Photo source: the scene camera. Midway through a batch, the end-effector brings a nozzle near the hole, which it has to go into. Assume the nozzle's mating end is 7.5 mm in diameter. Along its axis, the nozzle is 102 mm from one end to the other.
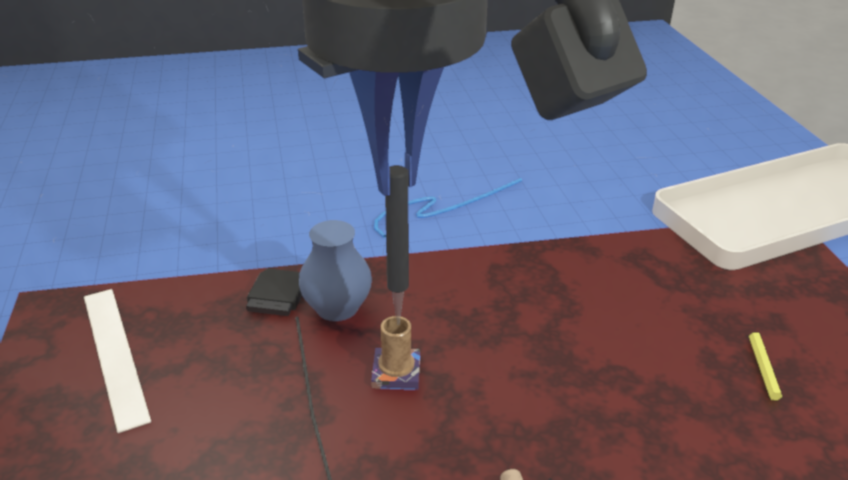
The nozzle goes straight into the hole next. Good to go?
Yes. It's lined up and straight, so push it straight in.
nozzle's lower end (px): (398, 324)
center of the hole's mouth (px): (395, 325)
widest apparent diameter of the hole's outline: 25 px
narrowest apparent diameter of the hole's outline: 17 px
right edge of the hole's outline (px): (408, 325)
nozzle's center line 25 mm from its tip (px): (397, 290)
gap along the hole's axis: 2.0 mm
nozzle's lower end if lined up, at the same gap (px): (395, 323)
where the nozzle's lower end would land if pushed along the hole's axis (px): (398, 326)
